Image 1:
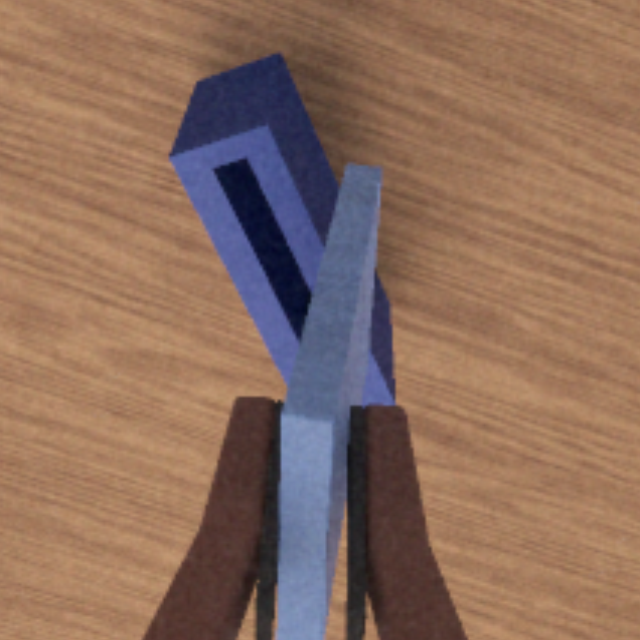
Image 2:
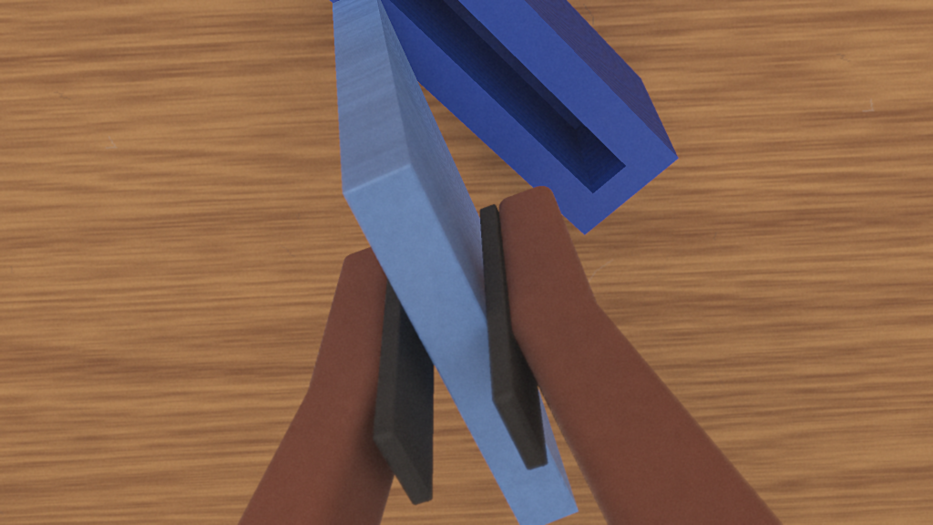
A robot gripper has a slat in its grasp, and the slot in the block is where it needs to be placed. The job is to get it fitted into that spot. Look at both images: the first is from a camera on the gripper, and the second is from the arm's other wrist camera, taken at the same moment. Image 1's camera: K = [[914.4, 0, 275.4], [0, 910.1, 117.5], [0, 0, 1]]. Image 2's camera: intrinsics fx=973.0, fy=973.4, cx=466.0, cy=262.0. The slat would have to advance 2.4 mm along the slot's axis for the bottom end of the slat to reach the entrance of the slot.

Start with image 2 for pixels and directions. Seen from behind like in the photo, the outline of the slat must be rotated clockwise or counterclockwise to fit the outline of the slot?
counterclockwise
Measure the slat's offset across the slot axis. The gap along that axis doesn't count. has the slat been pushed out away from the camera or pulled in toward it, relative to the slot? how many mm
pushed out away from the camera, 6.1 mm
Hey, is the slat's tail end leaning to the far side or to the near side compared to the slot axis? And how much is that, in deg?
Near side, 2.1°
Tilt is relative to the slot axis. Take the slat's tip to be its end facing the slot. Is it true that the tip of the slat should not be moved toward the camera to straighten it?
No
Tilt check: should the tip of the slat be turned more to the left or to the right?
right
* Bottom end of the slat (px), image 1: [358, 268]
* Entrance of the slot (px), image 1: [276, 259]
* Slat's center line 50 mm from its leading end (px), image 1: [319, 461]
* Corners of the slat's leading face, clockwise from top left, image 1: [346, 163], [382, 166], [367, 363], [336, 358]
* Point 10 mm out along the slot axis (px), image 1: [272, 290]
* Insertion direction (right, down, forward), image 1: [0.08, -0.45, 0.89]
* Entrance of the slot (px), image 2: [510, 84]
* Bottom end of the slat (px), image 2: [417, 131]
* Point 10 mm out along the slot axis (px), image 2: [514, 109]
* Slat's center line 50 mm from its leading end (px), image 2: [456, 293]
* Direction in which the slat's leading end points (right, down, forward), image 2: [-0.13, -0.49, 0.86]
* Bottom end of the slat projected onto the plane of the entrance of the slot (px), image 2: [417, 124]
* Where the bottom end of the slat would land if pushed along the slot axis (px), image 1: [358, 261]
